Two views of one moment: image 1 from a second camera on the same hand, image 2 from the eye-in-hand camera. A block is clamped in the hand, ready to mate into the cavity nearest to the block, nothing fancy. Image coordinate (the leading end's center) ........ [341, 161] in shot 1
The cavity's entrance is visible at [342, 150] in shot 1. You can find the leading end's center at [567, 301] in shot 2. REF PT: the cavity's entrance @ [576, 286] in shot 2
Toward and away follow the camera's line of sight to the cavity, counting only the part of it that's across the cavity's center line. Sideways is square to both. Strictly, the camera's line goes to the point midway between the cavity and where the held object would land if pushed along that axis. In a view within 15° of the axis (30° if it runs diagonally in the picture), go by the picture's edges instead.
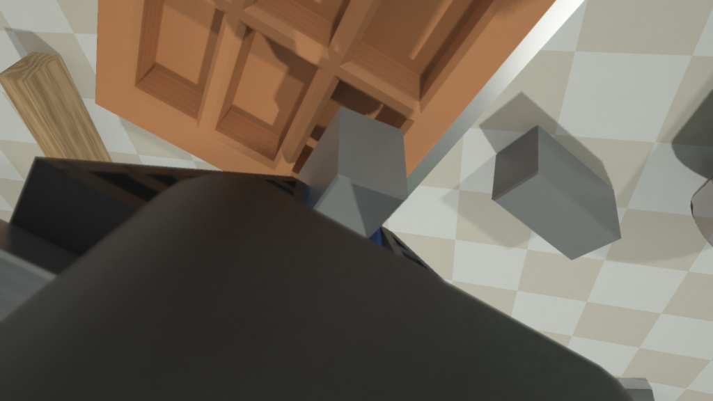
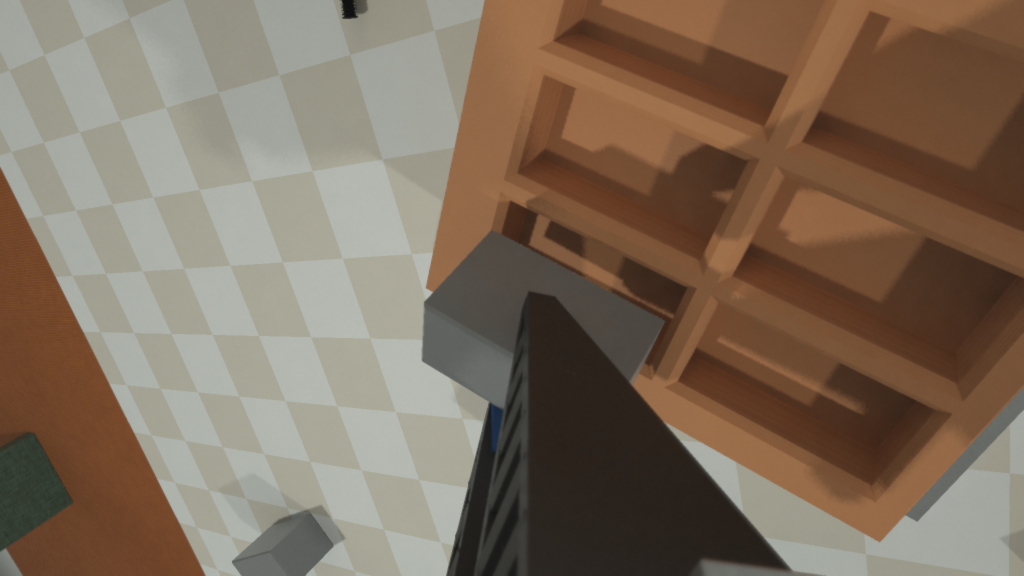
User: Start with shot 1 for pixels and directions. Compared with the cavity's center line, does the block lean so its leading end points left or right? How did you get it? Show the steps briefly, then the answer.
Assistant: Leading end at [341, 161]
20 mm back along its center line: [339, 209]
If it were straight, that would be at [322, 203]
The difference has a component of 18.2 px right
At about 3.33 px/mm, that's 18.2 / 3.33 = 5.5 mm
Its back end leans asin(5.5 / 20) = 16° that way, so its leading end points left
So: Left
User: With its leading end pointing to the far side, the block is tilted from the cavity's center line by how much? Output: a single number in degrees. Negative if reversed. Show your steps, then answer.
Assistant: Leading end at [341, 161]
20 mm back along its center line: [339, 209]
If it were straight, that would be at [322, 203]
The difference has a component of 0.5 px to the far side
At about 2.17 px/mm, that's 0.5 / 2.17 = 0.2 mm
Its back end leans asin(0.2 / 20) = 1° that way, so its leading end points to the near side
So: -1
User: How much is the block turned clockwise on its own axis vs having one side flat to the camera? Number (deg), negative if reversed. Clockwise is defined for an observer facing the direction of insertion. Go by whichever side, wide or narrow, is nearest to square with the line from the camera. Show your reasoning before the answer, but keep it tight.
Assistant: Across its leading end, its midline runs from [313, 151] to [367, 170]
Square to the camera, that would run from [311, 160] to [370, 162]
So it's rolled about 24° clockwise
So: 24
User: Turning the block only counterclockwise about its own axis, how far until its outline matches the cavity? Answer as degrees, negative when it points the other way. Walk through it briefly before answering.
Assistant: Across its leading end, its midline runs from [313, 151] to [367, 170]
Matched to the cavity, that would run from [313, 152] to [367, 169]
So it's rolled about 2° clockwise
So: 2
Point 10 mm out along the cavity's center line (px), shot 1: [333, 169]
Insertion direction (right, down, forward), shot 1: [0.26, -0.69, 0.68]
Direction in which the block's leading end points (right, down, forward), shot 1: [0.01, -0.78, 0.62]
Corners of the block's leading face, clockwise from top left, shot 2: [496, 231], [662, 319], [637, 368], [487, 285]
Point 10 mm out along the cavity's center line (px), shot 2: [558, 304]
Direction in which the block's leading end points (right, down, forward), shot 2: [0.51, -0.62, 0.60]
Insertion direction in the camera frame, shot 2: [0.48, -0.41, 0.77]
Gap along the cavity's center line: 5.4 mm
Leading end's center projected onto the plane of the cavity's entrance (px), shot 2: [577, 291]
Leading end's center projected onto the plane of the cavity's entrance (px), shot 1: [345, 151]
